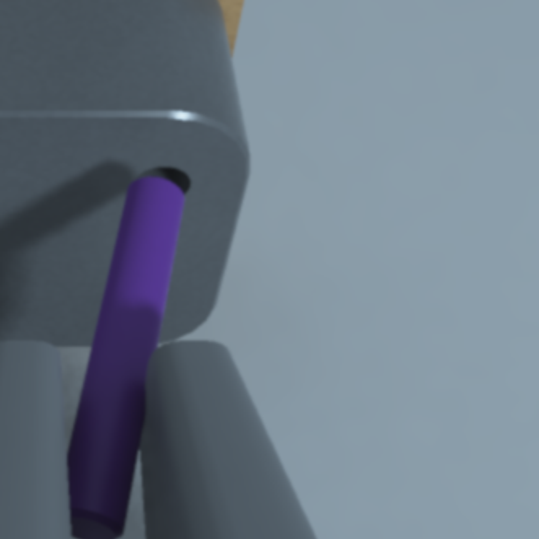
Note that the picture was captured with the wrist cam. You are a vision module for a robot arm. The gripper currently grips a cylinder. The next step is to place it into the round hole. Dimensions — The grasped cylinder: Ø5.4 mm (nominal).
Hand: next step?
Swing the cylinder's back end 14.1° to the right, pivoting on its tip. Shift the cylinder 1 mm to the right and 6 mm away from the viewer. Then push it straight in.
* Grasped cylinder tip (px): (156, 191)
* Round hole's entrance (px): (161, 185)
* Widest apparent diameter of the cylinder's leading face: 47 px
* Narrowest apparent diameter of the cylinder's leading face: 29 px
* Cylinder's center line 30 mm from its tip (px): (93, 499)
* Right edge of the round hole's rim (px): (190, 182)
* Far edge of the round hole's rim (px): (163, 202)
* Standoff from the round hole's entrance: 5 mm
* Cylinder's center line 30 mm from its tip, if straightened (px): (192, 509)
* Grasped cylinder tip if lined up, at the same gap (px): (166, 227)
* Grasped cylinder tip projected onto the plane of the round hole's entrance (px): (151, 148)
